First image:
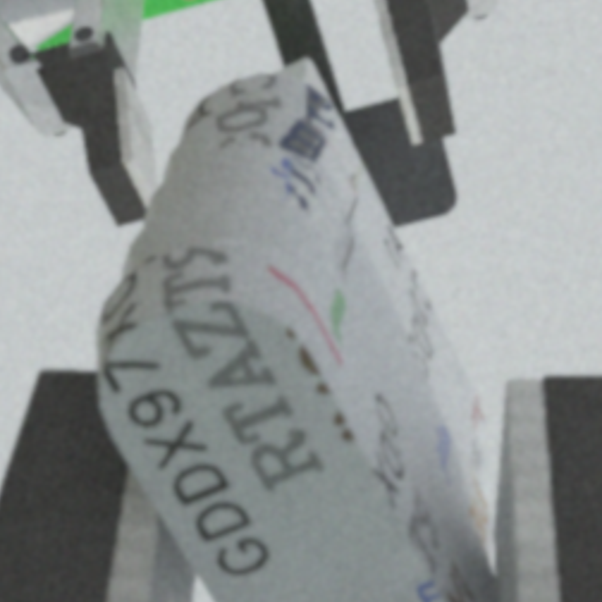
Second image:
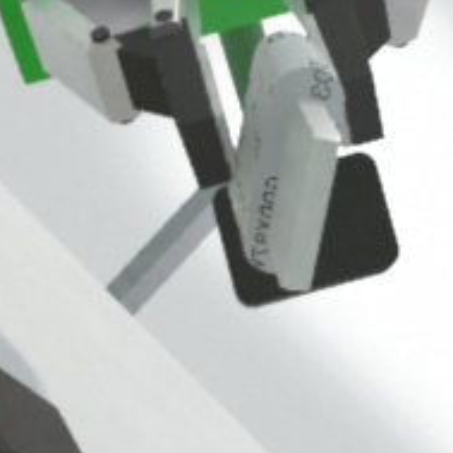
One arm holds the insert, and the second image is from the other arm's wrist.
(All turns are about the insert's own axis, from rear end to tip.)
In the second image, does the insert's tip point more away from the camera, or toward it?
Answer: toward
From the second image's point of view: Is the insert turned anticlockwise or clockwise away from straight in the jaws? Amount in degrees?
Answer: clockwise, 25°
